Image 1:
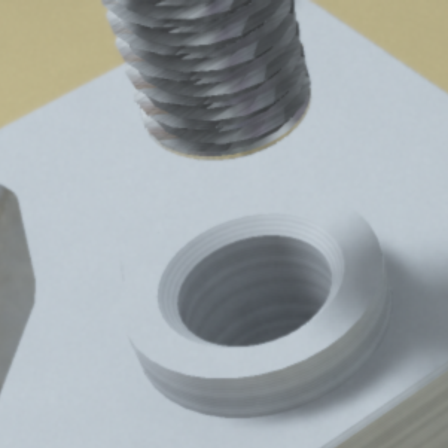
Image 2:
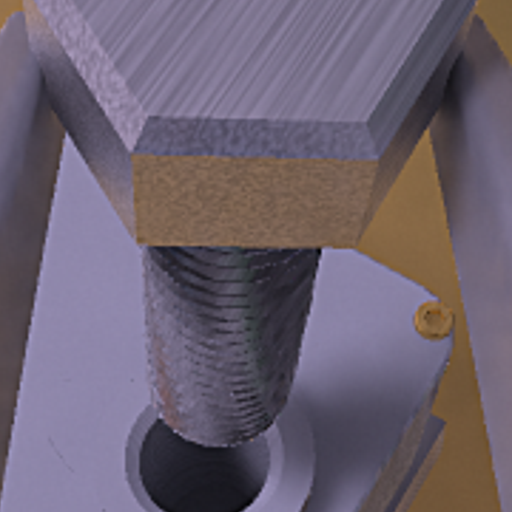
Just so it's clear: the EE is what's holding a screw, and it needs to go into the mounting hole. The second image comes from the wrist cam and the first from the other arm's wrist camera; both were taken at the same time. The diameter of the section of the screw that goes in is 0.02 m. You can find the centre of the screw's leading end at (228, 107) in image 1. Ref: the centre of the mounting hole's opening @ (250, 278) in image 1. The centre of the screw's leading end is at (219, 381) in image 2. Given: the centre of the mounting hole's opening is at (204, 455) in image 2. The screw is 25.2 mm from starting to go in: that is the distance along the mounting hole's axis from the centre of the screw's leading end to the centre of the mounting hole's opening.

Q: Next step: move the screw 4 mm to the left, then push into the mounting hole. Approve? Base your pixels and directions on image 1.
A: Not yet. Tilt the screw's tail end 2 deg to the left and 2 deg further from the camera, pivoting on its tip. Then make that move, and push it straight in.
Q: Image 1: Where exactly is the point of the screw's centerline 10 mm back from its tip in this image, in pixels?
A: (208, 33)
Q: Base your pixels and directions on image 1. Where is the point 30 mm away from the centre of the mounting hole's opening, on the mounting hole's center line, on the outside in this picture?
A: (183, 83)
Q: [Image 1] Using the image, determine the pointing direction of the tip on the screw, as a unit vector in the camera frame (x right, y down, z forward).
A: [0.06, 0.61, 0.79]
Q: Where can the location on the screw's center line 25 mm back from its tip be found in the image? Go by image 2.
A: (226, 307)
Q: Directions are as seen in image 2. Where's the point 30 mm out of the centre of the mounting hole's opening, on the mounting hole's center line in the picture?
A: (196, 386)
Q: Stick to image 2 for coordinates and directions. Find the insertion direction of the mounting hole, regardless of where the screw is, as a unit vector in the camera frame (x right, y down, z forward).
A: [-0.05, 0.45, 0.89]
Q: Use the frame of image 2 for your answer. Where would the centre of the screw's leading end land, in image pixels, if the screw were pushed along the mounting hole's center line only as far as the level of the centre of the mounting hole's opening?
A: (223, 439)
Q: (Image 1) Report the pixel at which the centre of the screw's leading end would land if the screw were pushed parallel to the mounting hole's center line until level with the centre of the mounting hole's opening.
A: (279, 267)
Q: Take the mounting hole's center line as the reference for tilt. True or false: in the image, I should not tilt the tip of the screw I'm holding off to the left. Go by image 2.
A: True
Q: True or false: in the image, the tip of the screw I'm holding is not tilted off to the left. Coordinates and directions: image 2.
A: False
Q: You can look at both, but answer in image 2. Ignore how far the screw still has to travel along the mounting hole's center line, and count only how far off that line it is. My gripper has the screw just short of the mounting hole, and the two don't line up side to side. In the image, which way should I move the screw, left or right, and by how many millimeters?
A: Left, 3 mm
